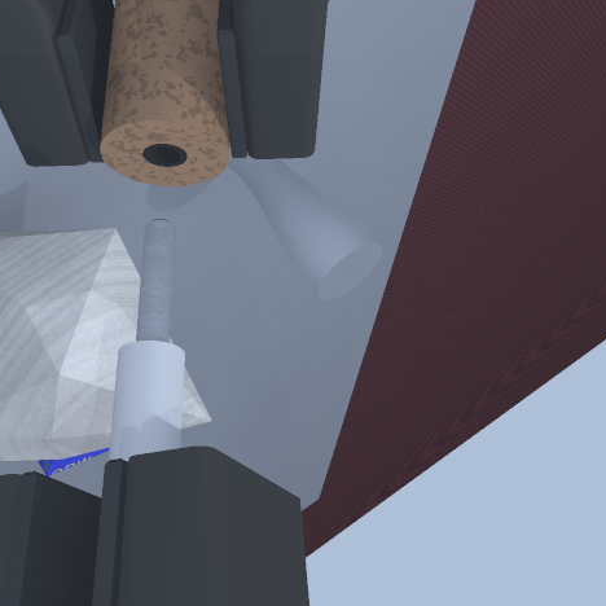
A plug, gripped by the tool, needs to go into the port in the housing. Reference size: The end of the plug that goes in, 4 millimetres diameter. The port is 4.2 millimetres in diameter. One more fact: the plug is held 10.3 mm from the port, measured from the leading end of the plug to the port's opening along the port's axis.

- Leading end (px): [160, 224]
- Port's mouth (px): [165, 155]
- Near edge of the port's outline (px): [165, 147]
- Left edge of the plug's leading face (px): [149, 223]
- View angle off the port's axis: 59 deg
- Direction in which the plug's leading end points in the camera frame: [-0.02, -0.87, 0.50]
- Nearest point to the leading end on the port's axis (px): [160, 223]
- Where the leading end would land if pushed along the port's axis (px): [165, 155]
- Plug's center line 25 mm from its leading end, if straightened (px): [147, 414]
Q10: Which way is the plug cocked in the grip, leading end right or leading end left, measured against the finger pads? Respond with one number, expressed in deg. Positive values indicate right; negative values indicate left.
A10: 0
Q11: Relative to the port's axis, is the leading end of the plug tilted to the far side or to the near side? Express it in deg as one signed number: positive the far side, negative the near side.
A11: 4
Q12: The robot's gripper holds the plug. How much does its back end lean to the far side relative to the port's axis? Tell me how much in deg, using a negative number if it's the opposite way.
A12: -4
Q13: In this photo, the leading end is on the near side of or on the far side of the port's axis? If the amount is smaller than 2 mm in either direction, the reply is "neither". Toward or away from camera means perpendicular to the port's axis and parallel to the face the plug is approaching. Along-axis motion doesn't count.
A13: neither
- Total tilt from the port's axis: 4 deg
